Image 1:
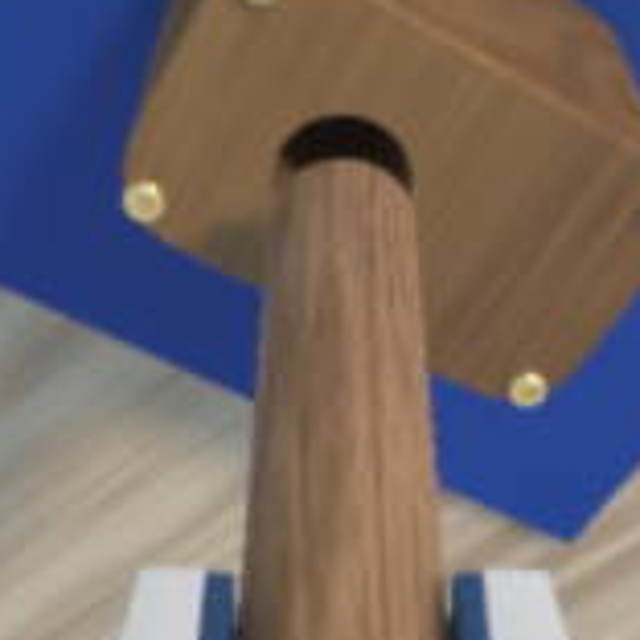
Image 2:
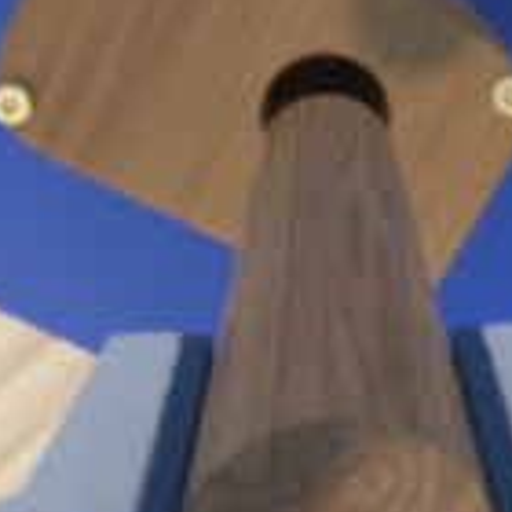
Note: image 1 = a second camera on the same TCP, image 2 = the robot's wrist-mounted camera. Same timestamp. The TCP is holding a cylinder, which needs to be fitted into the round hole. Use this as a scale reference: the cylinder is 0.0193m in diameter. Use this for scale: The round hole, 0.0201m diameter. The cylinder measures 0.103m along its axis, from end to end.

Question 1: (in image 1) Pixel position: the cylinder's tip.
(342, 225)

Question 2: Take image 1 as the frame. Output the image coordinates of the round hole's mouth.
(341, 180)

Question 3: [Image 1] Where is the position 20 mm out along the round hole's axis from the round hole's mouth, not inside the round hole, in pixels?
(342, 248)

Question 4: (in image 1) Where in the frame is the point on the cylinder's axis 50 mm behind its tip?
(342, 468)

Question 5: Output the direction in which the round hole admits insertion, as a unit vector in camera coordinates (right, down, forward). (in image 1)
[-0.01, -0.61, 0.79]

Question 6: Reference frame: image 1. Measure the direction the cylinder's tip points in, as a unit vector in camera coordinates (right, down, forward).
[-0.01, -0.64, 0.77]

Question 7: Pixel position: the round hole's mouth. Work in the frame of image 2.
(325, 118)

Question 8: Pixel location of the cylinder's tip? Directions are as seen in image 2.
(326, 163)

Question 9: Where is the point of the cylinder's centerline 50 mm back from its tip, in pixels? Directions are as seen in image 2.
(329, 279)

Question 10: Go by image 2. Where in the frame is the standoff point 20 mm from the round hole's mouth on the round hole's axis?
(326, 152)

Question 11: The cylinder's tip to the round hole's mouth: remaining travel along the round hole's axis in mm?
18 mm

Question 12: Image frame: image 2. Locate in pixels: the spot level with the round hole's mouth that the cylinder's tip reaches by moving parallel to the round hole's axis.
(325, 131)

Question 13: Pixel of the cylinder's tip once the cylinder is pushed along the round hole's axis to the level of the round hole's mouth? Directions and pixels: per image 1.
(341, 167)

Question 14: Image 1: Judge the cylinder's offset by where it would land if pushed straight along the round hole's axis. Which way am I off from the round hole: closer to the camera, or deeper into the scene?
Closer to the camera.

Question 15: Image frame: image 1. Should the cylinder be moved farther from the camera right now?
Yes

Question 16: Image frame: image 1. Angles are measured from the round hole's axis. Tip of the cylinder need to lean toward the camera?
No

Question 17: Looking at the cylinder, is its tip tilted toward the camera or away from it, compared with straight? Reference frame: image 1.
toward

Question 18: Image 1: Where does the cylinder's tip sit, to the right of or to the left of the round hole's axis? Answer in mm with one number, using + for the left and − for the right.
0
